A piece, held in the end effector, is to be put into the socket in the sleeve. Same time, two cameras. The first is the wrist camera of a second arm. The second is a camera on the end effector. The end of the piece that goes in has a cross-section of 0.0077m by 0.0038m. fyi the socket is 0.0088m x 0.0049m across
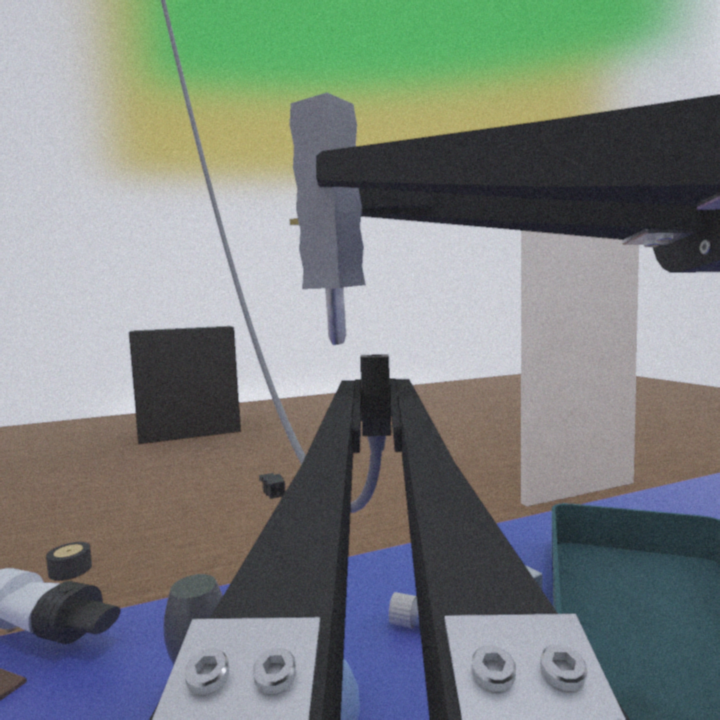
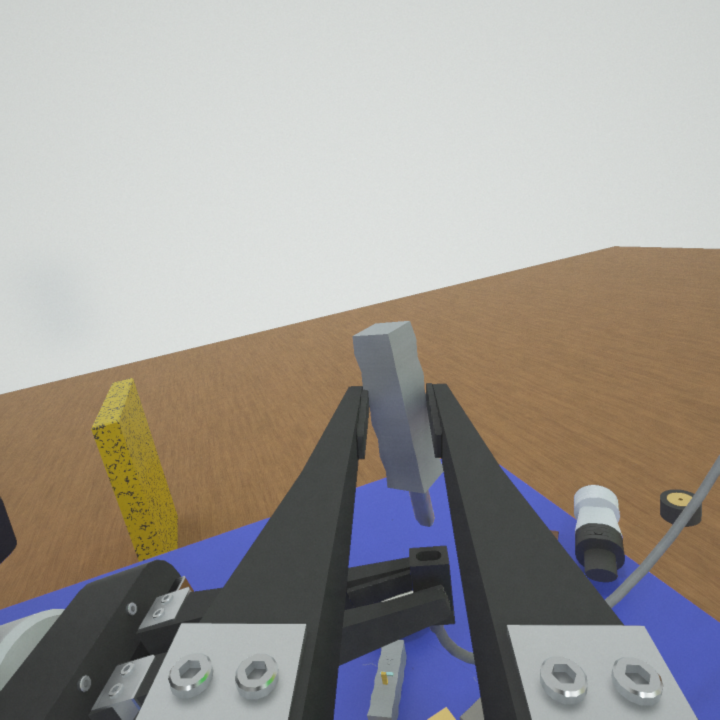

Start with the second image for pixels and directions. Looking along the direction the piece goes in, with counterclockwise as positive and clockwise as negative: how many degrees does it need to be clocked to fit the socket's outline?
32°
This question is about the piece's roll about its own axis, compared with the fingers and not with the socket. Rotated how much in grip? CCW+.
-32°
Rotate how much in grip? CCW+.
+32°
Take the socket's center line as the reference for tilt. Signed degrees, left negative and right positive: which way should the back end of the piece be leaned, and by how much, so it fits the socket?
+6°
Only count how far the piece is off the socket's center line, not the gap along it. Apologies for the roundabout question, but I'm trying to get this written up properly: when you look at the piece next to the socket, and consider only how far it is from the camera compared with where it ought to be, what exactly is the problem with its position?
It's too far from the camera
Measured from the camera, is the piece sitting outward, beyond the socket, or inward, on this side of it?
Outward
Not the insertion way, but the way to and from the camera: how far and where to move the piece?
12 mm closer to the camera
